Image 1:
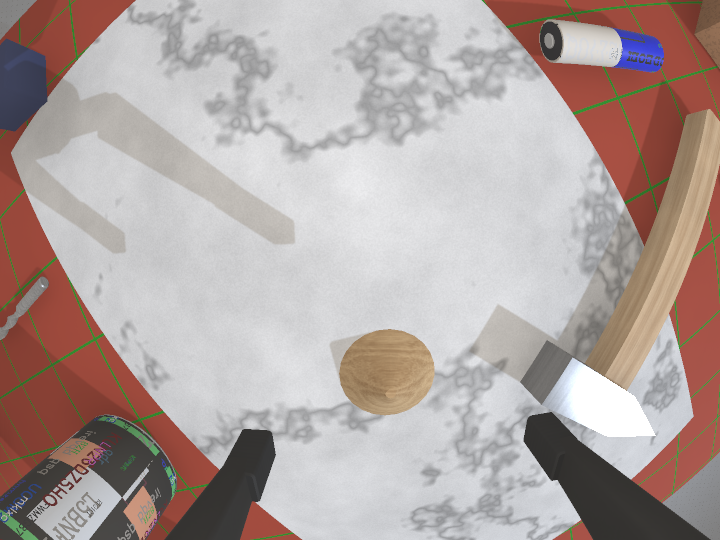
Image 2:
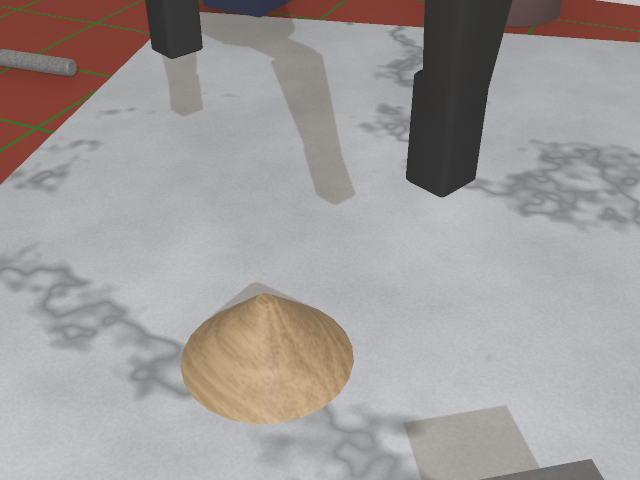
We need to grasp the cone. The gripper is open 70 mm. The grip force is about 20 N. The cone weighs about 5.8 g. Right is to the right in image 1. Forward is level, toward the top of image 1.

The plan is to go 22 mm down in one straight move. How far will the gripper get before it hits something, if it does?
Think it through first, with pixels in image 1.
Path of the gripper's tip: (403, 443) to (396, 404)
Height above the table: 65 mm to 43 mm
Nothing is in the way.
Answer: All the way
